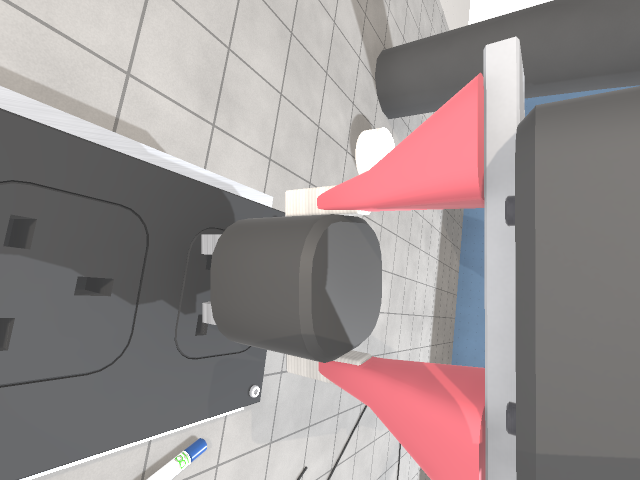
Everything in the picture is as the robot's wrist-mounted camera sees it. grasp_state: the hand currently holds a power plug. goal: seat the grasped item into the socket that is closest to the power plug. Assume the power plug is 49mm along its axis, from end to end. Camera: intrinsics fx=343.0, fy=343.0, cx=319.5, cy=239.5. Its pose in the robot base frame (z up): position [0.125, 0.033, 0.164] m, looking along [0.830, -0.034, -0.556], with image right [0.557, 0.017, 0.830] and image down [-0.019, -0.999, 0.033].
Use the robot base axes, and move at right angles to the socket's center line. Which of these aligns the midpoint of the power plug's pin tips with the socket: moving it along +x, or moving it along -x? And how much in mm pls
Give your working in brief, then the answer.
Move toward the bottom of the picture ≈ 6.3 mm, along [-0.24, -0.97, 0.00]
Move to the far side ≈ 4.6 mm, along [0.97, -0.24, 0.00]
x: 6.3 × -0.24 + 4.6 × 0.97 = 2.9 mm
Answer: 2.9 mm +x
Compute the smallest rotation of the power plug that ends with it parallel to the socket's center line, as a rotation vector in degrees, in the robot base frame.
[2, -1, 0]
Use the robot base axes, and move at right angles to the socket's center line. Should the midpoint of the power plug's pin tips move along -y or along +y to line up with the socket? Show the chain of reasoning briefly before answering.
Move toward the bottom of the picture ≈ 6.3 mm, along [-0.24, -0.97, 0.00]
Move to the far side ≈ 4.6 mm, along [0.97, -0.24, 0.00]
y: 6.3 × -0.97 + 4.6 × -0.24 = -7.2 mm
Answer: -y
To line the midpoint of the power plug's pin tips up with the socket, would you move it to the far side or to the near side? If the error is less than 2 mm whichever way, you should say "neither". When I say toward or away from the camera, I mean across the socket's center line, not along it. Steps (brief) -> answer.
Leading end at (228, 275), socket at (228, 293)
Gap along the axis ≈ 3.1 mm
Pushed straight in, it lands at (222, 274)
Its miss has a component of 9.9 px to the near side
Scale that way ≈ 2.14 px/mm
Offset = 9.9 / 2.14 = 4.6 mm
Answer: far side
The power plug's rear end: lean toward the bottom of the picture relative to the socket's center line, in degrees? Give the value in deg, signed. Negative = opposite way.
-2
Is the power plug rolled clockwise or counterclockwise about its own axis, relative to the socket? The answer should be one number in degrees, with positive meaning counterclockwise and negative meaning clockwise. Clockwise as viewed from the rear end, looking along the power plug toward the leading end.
10
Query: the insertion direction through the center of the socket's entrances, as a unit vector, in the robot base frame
[0.00, 0.00, -1.00]
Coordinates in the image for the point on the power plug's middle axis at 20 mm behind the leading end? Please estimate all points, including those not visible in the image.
(271, 278)
